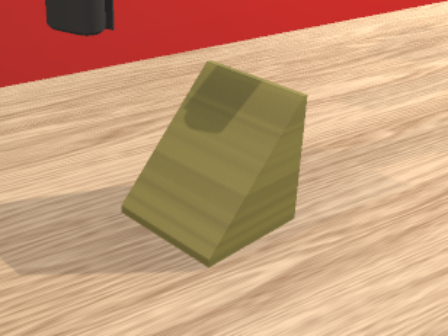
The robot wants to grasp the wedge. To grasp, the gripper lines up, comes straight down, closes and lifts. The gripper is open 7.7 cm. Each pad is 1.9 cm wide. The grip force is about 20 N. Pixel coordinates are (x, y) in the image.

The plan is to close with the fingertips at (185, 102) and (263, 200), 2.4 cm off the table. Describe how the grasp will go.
It's held firmly, and lifts cleanly.
